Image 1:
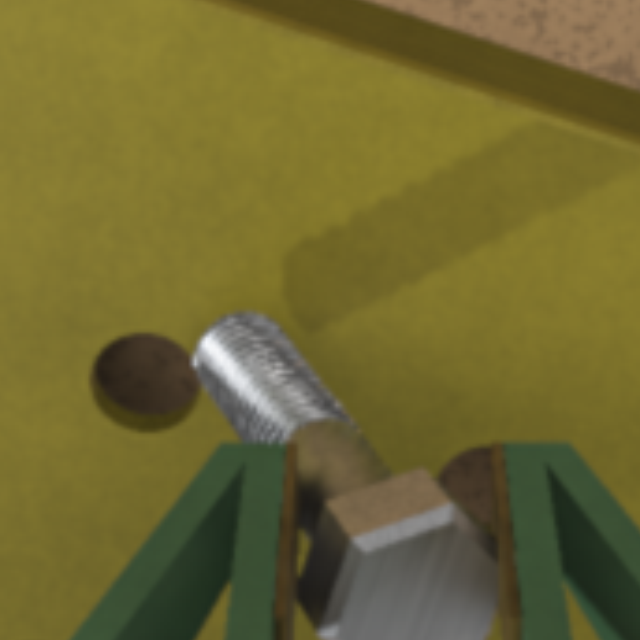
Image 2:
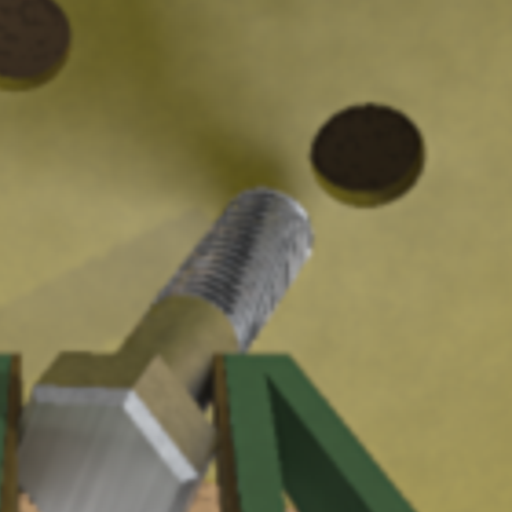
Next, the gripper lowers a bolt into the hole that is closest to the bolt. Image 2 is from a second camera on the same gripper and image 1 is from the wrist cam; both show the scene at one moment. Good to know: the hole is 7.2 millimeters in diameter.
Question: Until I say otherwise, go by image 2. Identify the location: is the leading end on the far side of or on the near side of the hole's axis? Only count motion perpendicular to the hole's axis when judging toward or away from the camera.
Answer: far side
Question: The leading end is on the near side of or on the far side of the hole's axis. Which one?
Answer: far side
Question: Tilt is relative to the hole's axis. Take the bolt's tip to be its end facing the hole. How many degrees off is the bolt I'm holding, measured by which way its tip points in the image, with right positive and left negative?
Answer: 21°
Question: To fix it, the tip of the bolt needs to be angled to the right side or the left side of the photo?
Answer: It needs to be angled to the left side.
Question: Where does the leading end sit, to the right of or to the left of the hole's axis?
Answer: left
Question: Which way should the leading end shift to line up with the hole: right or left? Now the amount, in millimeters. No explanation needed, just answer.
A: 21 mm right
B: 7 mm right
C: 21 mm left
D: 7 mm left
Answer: B
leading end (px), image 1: [238, 352]
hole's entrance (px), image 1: [145, 383]
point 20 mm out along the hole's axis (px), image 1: [110, 550]
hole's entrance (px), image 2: [367, 156]
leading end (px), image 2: [269, 229]
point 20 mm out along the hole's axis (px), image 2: [410, 307]
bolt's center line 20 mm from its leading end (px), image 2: [160, 382]
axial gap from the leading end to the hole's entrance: 3 mm
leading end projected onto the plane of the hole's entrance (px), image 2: [265, 209]
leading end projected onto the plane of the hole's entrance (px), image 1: [241, 331]
